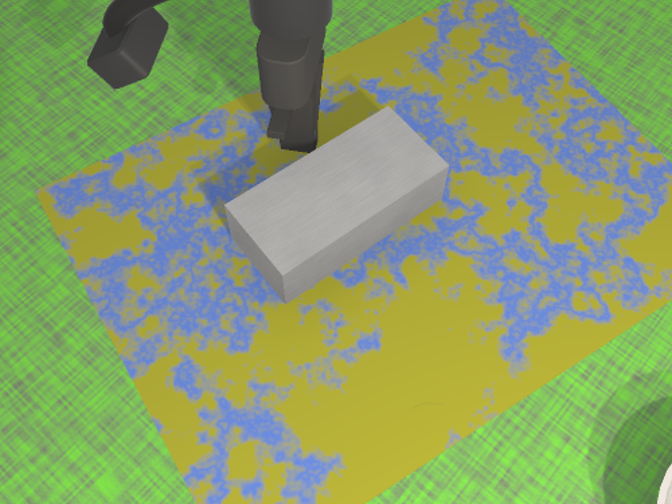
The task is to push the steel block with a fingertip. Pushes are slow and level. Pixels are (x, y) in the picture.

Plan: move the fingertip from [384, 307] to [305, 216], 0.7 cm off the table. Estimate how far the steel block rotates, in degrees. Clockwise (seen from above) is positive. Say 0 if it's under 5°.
39
